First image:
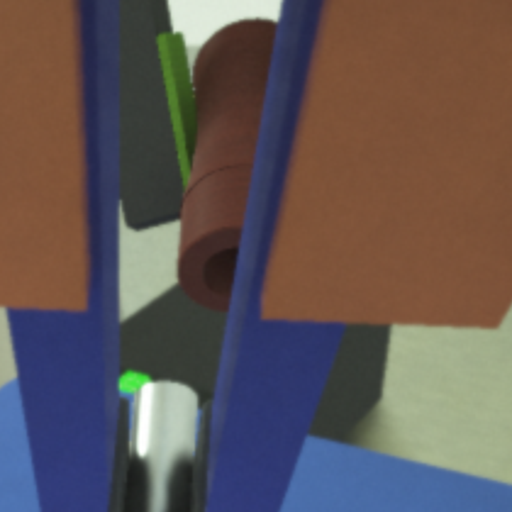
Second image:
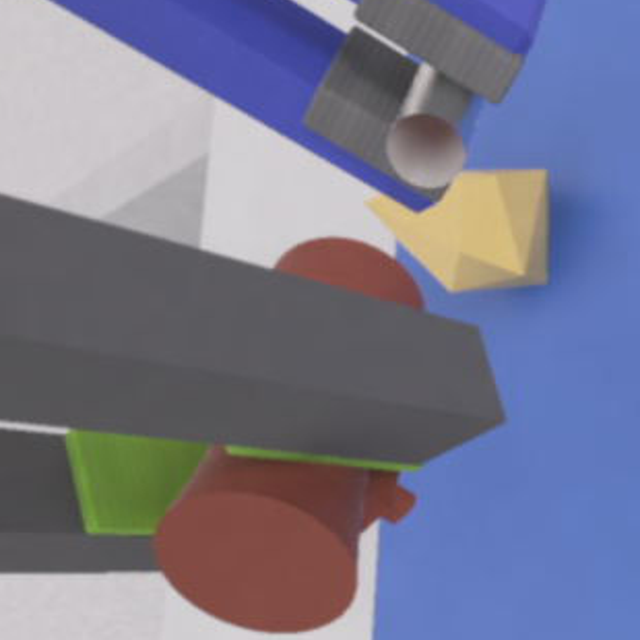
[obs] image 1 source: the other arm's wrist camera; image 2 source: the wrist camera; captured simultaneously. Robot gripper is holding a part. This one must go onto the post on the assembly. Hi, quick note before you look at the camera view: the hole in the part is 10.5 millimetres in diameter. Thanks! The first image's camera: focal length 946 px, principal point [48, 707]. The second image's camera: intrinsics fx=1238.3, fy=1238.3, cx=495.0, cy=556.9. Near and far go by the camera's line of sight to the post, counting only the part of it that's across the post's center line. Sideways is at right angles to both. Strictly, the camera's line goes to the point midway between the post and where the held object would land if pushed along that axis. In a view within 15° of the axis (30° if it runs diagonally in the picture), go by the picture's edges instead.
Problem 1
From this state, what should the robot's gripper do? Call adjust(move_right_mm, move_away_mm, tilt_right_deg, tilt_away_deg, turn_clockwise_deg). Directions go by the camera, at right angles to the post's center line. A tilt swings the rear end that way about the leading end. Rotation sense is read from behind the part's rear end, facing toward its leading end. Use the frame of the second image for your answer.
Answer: adjust(1.5, -9.1, -2, -1, 0)
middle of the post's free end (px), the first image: [165, 400]
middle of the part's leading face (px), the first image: [235, 273]
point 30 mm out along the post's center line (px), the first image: [179, 234]
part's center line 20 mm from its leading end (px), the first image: [242, 172]
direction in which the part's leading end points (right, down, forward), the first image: [-0.11, 0.95, -0.29]
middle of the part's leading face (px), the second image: [346, 305]
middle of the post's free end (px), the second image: [425, 151]
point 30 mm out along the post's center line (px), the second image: [369, 286]
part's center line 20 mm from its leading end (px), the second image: [307, 418]
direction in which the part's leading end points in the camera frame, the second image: [0.12, -0.72, 0.68]
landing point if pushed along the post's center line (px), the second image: [389, 205]
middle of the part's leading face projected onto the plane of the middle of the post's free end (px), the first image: [227, 401]

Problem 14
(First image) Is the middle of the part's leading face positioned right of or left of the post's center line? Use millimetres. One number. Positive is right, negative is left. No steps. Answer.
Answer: 9.2

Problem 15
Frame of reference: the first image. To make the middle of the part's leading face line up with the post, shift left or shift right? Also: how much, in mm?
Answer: 9.2 mm left
